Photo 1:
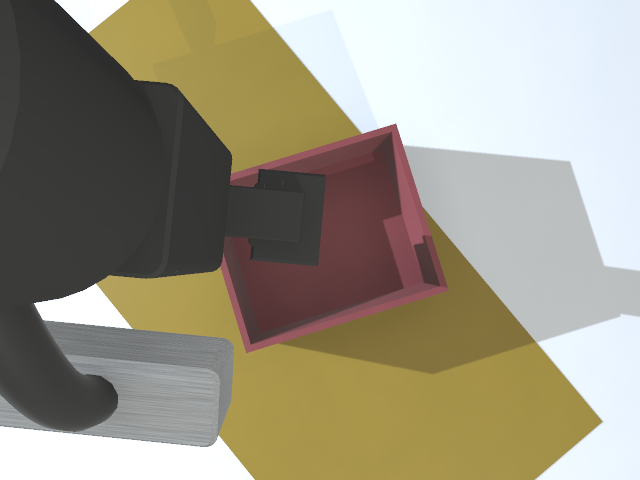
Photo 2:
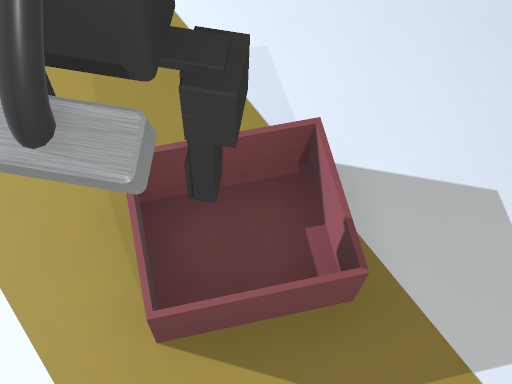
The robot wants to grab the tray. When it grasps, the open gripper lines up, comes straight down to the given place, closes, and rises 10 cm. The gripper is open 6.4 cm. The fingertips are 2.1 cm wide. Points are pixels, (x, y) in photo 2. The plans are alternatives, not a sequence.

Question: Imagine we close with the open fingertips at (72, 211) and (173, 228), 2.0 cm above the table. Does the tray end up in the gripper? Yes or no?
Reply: Yes

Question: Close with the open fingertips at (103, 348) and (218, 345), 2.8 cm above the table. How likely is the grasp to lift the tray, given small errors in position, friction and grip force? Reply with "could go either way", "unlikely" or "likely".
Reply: unlikely

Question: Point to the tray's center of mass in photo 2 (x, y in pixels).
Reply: (239, 232)

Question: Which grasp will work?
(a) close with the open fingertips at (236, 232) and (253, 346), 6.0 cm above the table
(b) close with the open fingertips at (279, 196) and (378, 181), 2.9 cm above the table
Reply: (b)

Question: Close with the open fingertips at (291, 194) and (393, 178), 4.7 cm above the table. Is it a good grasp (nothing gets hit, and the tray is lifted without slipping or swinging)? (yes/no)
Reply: yes

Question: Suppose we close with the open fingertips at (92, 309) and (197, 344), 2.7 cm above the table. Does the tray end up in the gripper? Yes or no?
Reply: No

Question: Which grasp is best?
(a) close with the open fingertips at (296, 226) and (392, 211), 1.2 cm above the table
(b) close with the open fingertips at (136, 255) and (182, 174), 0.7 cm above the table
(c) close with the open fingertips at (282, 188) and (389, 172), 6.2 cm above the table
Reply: (a)

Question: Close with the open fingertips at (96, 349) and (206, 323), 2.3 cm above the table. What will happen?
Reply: A finger hits the tray on the way in.
